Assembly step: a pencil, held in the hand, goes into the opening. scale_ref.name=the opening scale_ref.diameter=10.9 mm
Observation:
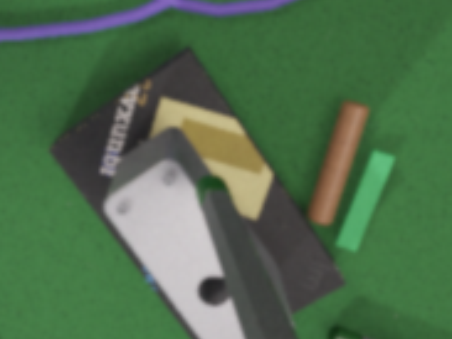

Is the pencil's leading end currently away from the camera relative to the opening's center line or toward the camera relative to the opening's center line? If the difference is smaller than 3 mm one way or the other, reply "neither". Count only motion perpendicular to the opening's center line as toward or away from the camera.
Toward
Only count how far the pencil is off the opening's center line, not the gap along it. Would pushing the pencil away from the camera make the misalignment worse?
No
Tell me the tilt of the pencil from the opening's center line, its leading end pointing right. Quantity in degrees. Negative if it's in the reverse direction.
-6.4
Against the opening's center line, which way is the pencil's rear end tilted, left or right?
Right
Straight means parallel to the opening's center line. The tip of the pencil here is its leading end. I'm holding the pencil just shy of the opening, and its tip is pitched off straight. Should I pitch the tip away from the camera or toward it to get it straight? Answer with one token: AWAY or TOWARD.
AWAY
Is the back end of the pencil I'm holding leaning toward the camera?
No.
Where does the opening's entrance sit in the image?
(214, 291)
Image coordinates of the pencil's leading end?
(210, 188)
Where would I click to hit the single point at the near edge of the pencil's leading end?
(209, 176)
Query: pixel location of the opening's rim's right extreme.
(231, 289)
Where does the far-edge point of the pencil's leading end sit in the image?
(211, 200)
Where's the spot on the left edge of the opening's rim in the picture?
(196, 292)
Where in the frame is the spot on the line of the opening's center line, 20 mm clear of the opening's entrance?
(216, 324)
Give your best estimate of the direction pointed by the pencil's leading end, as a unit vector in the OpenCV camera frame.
[-0.04, -0.32, 0.95]
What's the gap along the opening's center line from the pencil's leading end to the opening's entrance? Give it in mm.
8 mm
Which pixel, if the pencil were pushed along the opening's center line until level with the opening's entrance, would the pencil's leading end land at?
(209, 179)
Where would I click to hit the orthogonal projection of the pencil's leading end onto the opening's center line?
(215, 304)
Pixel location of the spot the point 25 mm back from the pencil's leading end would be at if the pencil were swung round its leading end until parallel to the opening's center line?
(213, 221)
